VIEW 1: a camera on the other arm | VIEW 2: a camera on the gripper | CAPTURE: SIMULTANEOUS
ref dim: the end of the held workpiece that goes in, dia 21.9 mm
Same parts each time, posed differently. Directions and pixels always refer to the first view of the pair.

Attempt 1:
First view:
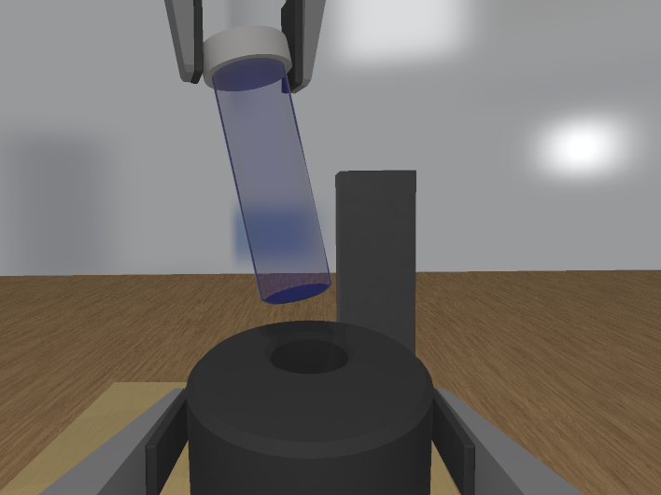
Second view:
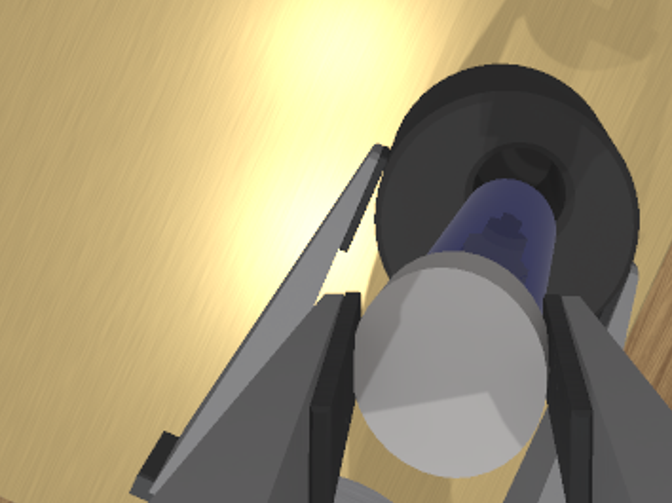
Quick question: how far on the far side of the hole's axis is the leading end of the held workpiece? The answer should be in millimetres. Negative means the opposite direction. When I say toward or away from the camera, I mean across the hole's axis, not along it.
-1

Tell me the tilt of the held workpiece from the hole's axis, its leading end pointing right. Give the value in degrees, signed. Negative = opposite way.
+12
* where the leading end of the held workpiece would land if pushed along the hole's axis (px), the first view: [297, 352]

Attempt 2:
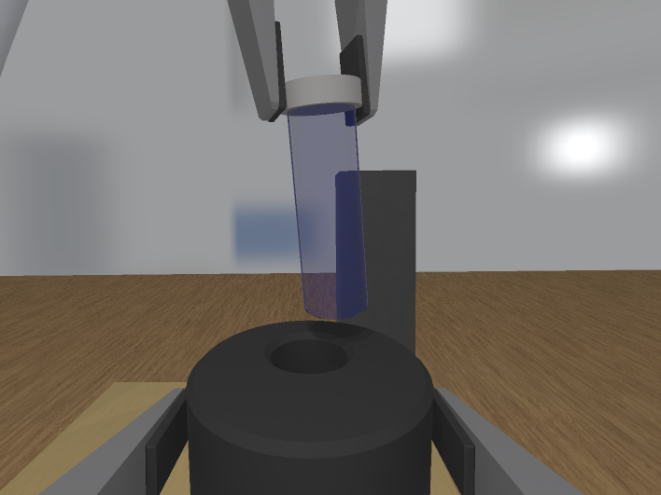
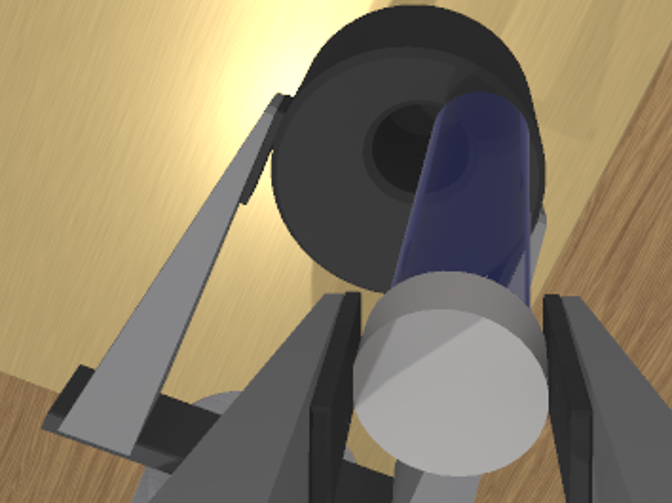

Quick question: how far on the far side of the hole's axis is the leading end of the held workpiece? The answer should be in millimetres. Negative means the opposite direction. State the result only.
+15

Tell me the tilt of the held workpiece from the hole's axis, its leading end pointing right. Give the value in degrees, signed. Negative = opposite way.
+4
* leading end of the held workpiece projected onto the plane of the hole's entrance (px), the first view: [336, 331]
